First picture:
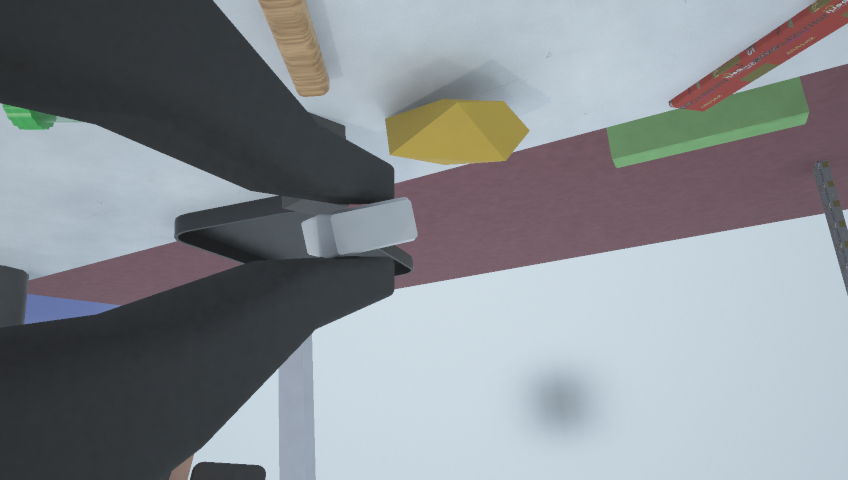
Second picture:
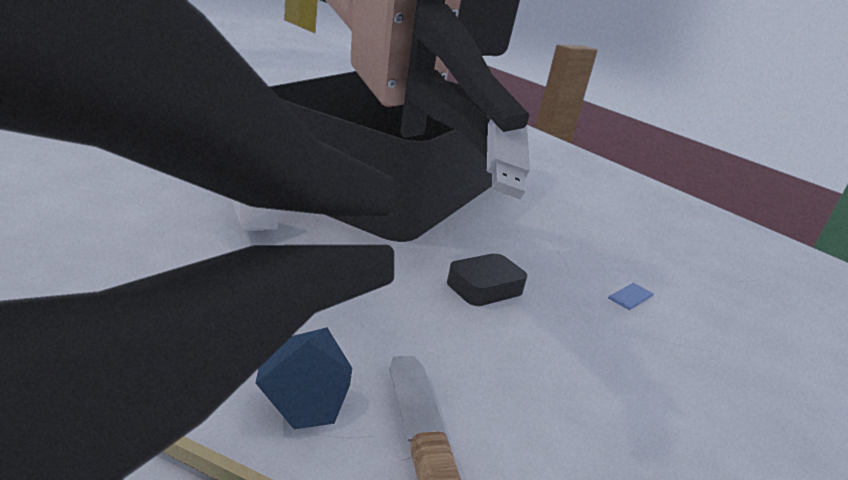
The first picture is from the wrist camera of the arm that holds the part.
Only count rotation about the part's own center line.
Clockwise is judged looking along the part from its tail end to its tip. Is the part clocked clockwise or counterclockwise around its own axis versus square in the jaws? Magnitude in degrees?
Counterclockwise, 12 degrees
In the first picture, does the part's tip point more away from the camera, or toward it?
Away
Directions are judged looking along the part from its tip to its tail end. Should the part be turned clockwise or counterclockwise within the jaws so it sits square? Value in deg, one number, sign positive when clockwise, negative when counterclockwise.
-12
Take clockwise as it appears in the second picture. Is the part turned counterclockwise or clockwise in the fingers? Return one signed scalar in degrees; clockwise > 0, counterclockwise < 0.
12
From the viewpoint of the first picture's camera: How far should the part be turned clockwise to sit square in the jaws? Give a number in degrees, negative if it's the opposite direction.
12
